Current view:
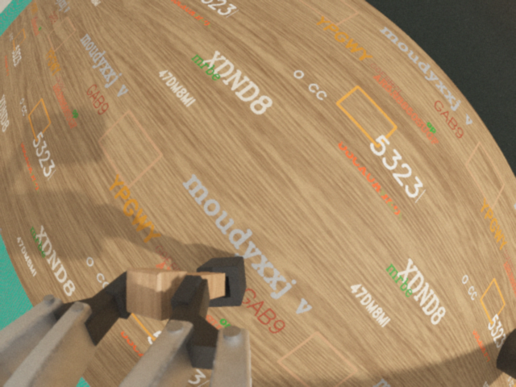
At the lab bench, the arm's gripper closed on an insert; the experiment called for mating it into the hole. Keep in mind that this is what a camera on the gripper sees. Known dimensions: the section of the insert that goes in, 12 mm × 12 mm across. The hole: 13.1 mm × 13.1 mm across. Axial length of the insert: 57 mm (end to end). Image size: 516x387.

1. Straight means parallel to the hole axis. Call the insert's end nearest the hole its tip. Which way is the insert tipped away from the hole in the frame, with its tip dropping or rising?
dropping
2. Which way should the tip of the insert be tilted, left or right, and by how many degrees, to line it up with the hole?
Left, 15.3 degrees
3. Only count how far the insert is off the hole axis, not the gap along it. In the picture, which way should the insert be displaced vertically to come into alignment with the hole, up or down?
Down
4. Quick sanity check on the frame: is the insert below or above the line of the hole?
Above
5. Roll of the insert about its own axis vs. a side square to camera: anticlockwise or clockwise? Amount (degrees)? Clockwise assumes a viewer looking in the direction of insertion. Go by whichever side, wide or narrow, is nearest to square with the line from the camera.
Clockwise, 13.2°
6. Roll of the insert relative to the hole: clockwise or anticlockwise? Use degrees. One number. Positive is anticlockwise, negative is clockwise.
-4.2
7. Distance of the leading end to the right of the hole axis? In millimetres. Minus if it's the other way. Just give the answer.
0
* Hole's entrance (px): (218,287)
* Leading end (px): (214,283)
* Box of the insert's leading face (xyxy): [204, 272, 224, 295]
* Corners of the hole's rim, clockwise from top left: (206,277), (228,276), (230,297), (209,298)
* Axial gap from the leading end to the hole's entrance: 10 mm
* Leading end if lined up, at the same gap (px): (215,292)
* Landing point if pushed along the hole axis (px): (218,279)
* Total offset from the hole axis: 5 mm
